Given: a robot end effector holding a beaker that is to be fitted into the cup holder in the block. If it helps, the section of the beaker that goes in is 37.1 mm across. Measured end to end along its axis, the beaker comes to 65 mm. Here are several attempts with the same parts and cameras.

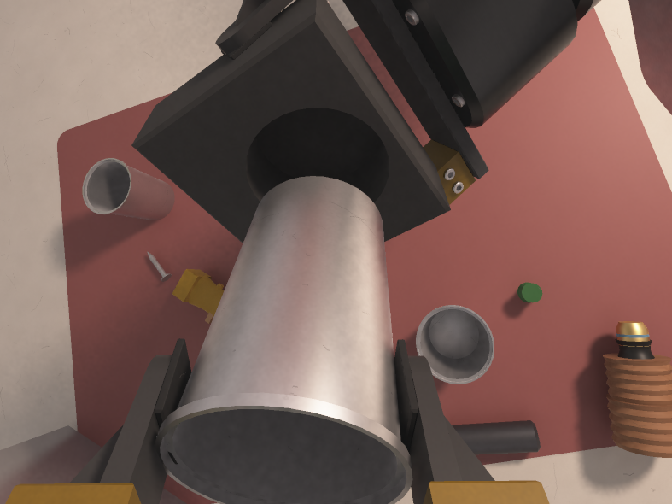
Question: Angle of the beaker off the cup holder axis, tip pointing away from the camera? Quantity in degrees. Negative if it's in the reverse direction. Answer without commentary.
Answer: +1
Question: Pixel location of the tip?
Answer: (318,228)
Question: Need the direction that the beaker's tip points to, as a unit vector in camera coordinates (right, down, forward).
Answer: [0.08, -0.61, 0.79]

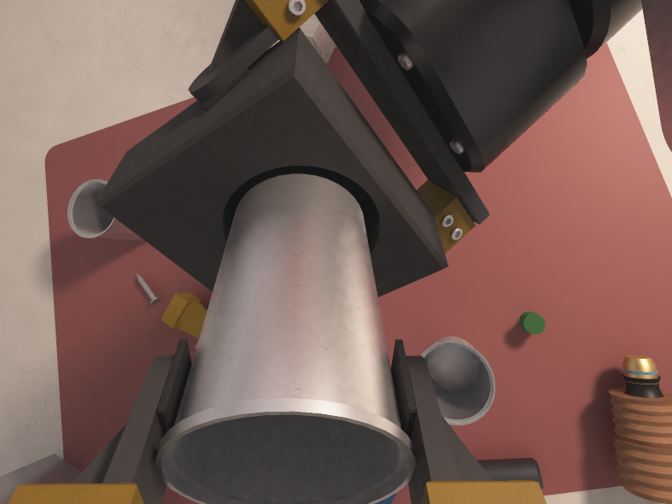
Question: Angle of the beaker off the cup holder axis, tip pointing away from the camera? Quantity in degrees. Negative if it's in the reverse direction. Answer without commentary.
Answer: 0
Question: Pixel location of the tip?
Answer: (299,226)
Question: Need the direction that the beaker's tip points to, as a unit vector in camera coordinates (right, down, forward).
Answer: [-0.02, -0.62, 0.78]

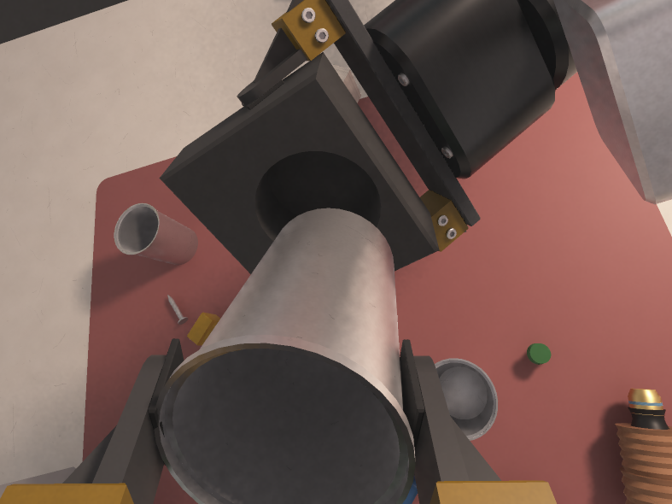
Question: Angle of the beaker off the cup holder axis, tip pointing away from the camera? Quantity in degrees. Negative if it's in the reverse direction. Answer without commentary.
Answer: +9
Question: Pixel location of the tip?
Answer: (331,265)
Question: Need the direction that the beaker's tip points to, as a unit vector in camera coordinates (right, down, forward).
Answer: [0.14, -0.35, 0.92]

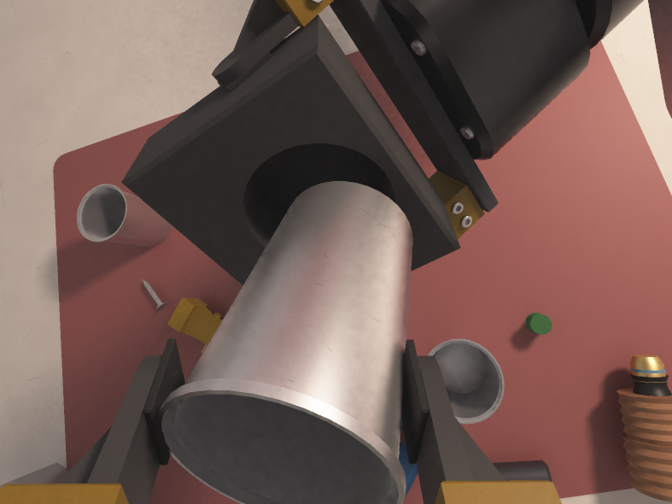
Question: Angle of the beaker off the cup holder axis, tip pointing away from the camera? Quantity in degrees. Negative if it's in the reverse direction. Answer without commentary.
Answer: +1
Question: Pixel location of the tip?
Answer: (347,235)
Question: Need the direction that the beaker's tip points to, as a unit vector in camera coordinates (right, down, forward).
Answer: [0.23, -0.57, 0.79]

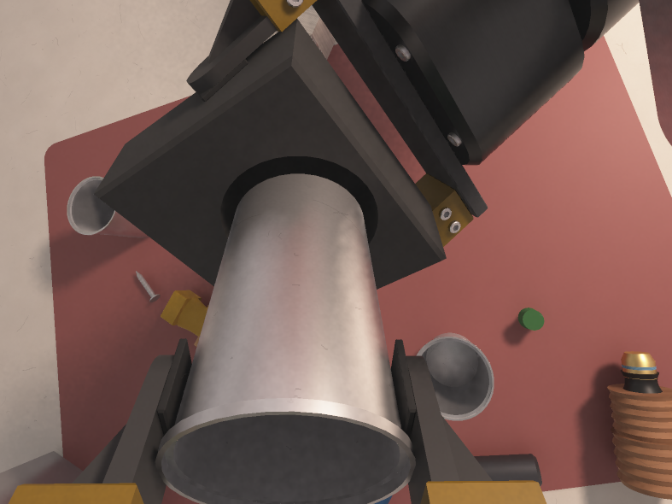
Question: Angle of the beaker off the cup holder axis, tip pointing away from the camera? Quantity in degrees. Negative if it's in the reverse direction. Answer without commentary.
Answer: 0
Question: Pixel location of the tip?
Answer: (299,226)
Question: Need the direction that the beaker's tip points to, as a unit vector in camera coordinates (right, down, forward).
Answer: [-0.02, -0.62, 0.78]
